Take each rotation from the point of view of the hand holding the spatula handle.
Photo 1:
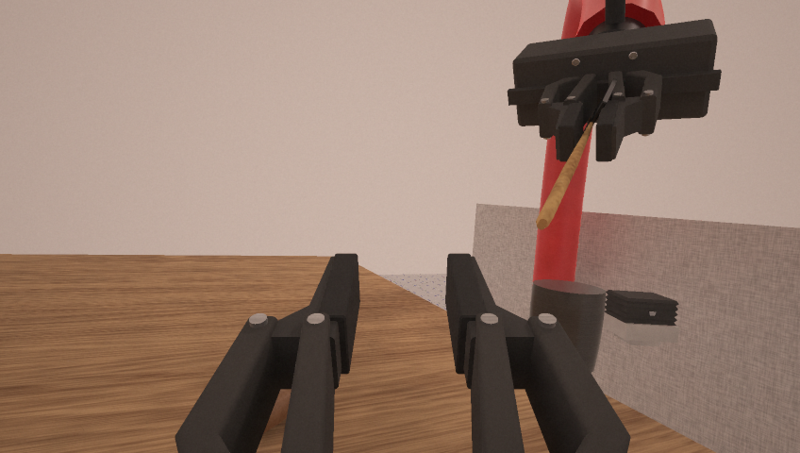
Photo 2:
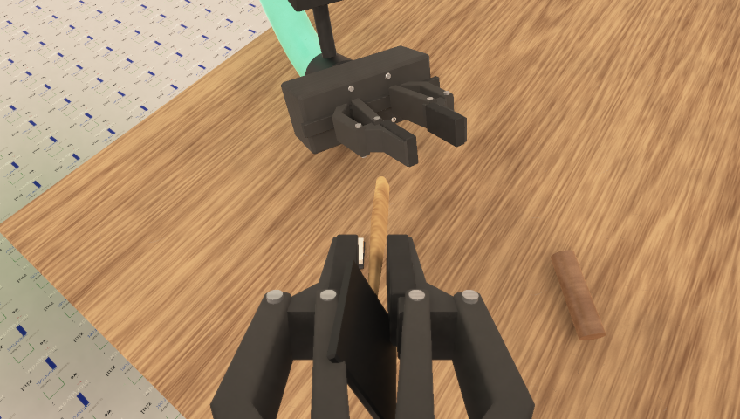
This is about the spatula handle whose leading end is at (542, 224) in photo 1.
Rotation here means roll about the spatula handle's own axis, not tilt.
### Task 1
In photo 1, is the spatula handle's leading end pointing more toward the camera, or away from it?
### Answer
Toward
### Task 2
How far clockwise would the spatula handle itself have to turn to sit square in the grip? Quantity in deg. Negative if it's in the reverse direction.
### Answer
+28
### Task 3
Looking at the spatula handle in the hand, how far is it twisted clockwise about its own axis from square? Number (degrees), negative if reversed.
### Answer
-28
